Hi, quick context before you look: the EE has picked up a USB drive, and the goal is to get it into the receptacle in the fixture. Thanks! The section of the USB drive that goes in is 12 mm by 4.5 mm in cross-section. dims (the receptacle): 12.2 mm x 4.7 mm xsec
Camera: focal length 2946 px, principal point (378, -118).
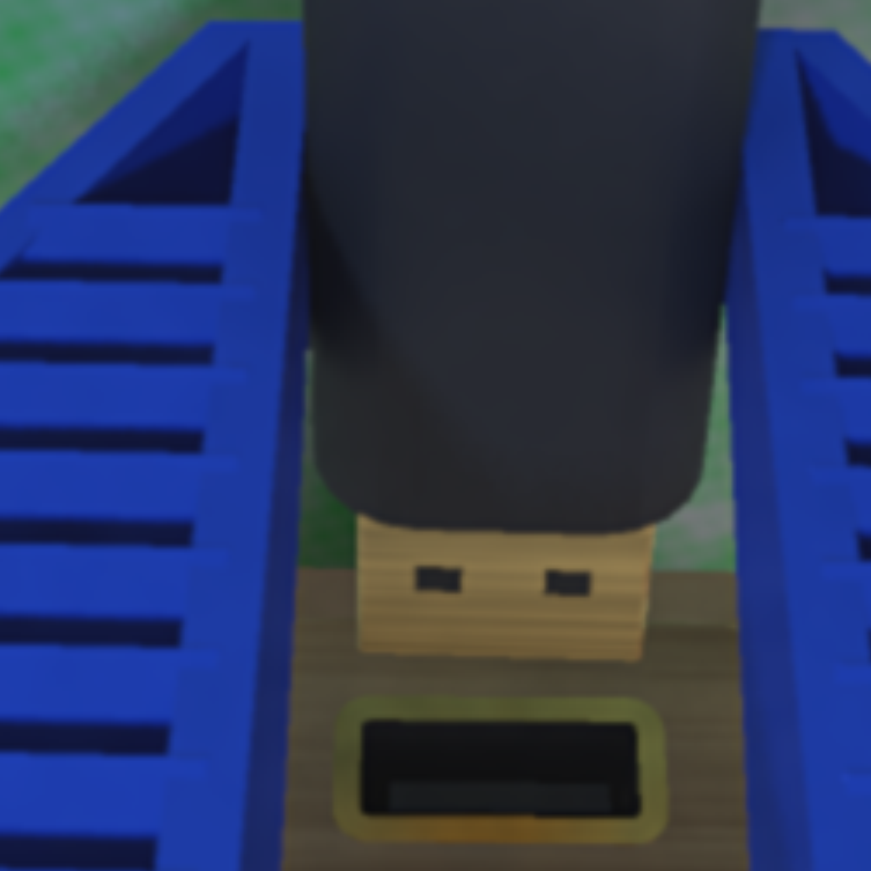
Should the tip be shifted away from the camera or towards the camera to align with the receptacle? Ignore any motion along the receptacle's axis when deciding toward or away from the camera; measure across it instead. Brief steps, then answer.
Tip at (499, 614), receptacle at (499, 768)
Gap along the axis ≈ 7.3 mm
Pushed straight in, it lands at (495, 705)
Its miss has a component of 62.8 px away from the camera
Scale that way ≈ 20.33 px/mm
Offset = 62.8 / 20.33 = 3.1 mm
Answer: towards

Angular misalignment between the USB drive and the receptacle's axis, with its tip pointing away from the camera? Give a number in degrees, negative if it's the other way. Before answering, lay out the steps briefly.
If it were straight, the USB drive would be seen about 33° from end-on
It's seen about 34° from end-on
Its back end leans 34 - 33 = 1° away from the camera, so its tip points towards the camera
Answer: -1

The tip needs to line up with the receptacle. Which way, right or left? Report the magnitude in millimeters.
right, 0.3 mm

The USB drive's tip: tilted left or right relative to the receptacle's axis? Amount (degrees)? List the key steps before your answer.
Tip at (499, 614)
30 mm back along its center line: (523, 134)
If it were straight, that would be at (517, 146)
The difference has a component of 5.7 px right
At about 27.94 px/mm, that's 5.7 / 27.94 = 0.2 mm
Its back end leans asin(0.2 / 30) = 0° that way
Answer: 0°

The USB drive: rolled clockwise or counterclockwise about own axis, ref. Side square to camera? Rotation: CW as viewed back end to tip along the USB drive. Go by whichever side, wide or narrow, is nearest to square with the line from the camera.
counterclockwise
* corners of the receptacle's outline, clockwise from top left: (360, 719), (636, 721), (642, 819), (358, 816)
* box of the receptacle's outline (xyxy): [358, 719, 642, 819]
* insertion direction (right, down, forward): [0.01, 0.73, 0.69]
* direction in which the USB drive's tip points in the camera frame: [0.00, 0.74, 0.67]
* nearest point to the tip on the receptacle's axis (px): (503, 678)
